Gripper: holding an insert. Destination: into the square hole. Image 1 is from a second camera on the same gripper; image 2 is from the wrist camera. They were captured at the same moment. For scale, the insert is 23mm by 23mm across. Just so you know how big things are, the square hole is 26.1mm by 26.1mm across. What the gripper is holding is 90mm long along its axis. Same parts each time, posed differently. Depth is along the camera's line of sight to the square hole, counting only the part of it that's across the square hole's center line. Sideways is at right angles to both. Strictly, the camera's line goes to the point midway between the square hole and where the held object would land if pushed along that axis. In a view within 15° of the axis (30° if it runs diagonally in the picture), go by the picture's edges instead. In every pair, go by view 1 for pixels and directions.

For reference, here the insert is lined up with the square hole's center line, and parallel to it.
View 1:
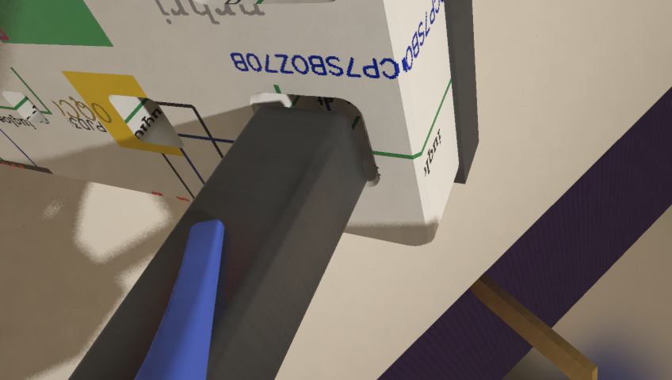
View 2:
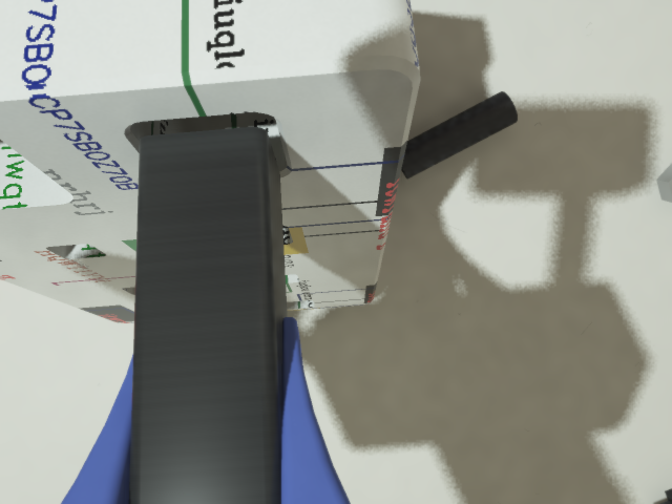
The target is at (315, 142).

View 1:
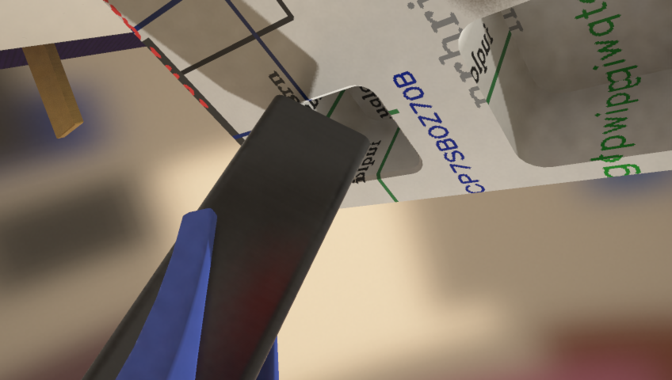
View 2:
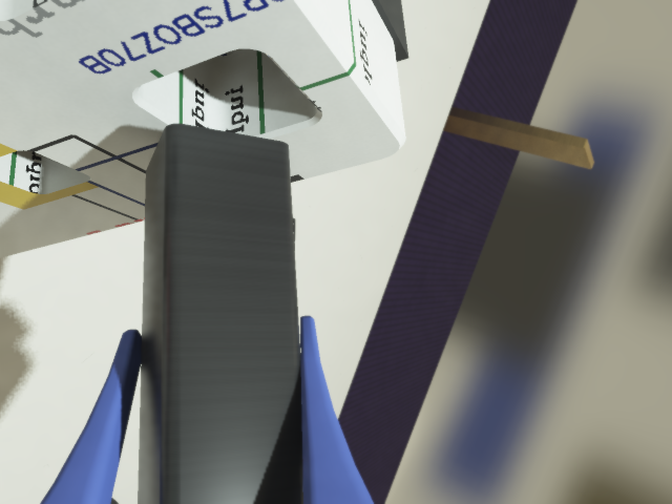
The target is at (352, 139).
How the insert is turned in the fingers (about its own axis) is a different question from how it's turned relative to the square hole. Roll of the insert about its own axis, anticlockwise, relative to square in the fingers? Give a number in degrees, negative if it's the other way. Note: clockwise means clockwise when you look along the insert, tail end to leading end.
-30
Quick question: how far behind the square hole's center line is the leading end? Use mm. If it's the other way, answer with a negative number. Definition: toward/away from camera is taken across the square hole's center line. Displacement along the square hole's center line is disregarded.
-0.7
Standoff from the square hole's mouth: 7.6 mm

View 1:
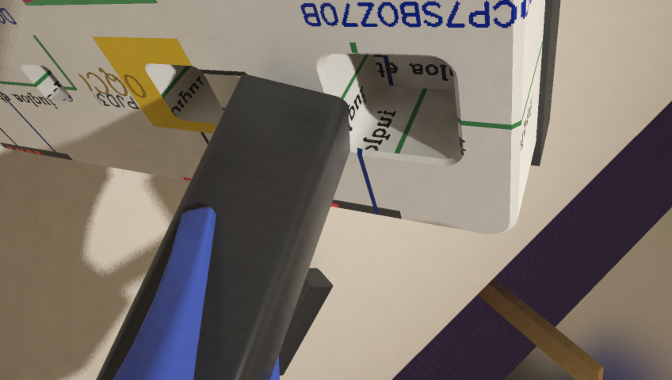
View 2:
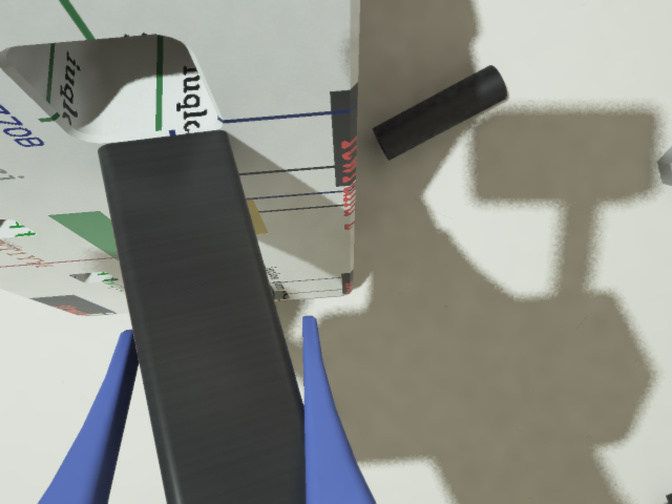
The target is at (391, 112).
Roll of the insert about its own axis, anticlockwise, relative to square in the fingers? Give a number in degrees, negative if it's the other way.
-16
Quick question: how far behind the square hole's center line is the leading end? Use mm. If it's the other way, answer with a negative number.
11.8
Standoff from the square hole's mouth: 3.3 mm

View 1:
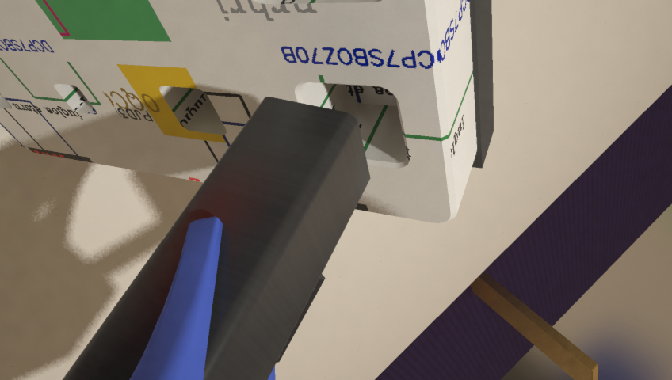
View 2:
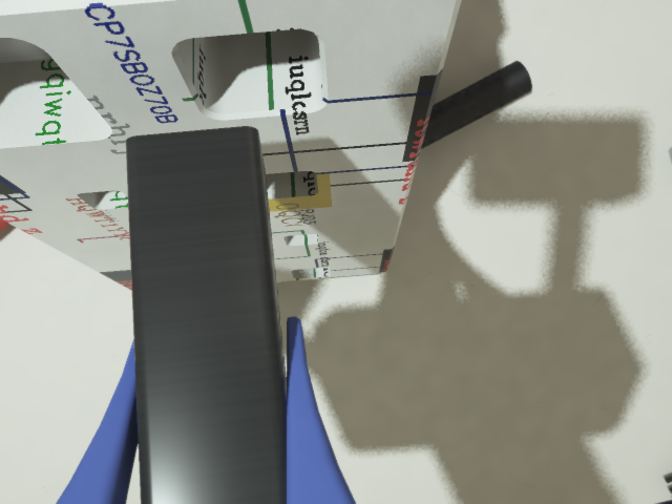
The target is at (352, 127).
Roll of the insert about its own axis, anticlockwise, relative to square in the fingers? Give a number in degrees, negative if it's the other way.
-5
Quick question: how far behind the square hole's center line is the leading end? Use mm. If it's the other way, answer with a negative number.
-9.4
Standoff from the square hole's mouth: 16.3 mm
